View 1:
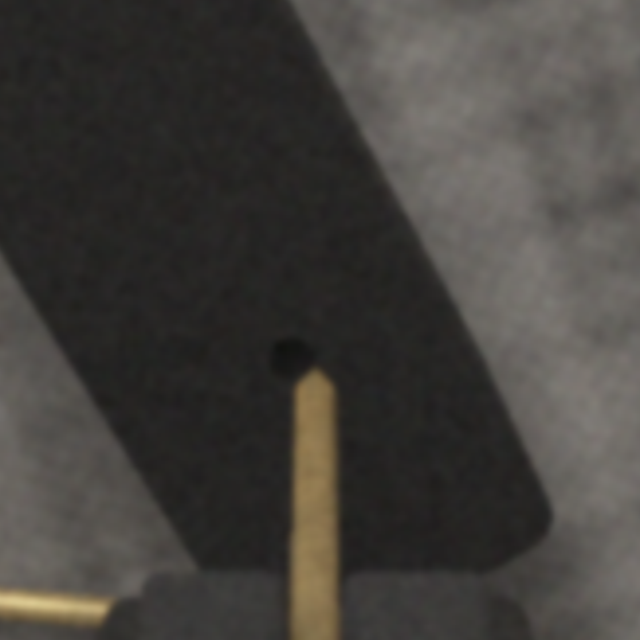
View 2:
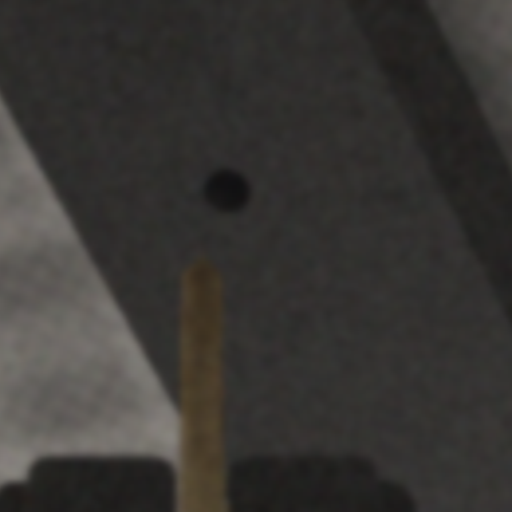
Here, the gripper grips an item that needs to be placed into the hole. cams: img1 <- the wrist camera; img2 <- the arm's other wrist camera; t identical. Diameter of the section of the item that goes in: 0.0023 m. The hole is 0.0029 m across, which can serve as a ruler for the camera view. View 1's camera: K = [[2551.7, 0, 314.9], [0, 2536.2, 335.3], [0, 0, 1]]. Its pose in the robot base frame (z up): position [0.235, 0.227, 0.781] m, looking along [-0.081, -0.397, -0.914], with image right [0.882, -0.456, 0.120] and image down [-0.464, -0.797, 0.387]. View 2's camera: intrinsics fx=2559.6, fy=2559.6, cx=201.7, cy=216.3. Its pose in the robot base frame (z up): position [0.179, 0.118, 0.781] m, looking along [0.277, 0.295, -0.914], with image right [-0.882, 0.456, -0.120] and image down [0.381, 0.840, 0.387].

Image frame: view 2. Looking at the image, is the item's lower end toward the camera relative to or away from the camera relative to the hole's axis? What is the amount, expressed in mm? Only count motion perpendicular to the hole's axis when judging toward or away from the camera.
Away, 1.9 mm

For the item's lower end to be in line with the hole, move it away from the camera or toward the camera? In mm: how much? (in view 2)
Toward, 1.9 mm

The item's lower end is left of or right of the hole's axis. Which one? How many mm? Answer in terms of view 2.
Left, 0.3 mm

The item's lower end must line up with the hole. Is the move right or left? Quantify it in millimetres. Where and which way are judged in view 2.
Right, 0.3 mm

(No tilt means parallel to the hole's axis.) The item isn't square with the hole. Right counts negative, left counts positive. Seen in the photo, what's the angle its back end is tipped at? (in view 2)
-6.7°

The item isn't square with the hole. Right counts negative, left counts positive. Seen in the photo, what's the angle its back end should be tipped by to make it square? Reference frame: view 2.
6.7°

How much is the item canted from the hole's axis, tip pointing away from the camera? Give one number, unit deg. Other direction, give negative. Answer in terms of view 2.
1.8

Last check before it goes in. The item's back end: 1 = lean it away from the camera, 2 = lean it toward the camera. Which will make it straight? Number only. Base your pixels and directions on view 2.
1

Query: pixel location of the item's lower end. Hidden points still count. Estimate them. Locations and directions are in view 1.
(315, 371)

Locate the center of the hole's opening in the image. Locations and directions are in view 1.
(290, 358)

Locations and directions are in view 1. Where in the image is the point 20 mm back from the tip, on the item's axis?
(315, 524)

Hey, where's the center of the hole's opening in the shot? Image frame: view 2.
(227, 191)

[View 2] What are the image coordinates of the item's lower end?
(202, 257)

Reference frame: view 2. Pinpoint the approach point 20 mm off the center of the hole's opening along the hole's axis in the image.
(186, 330)

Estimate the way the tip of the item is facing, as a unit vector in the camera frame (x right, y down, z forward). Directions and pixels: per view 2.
[0.00, -0.39, 0.92]

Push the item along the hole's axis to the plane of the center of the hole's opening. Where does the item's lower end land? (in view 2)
(214, 217)

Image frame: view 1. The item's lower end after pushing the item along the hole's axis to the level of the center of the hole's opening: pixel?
(303, 332)

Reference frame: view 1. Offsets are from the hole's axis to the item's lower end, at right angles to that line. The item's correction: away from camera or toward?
Away from the camera.

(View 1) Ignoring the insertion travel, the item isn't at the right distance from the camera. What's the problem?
It's too close to the camera.
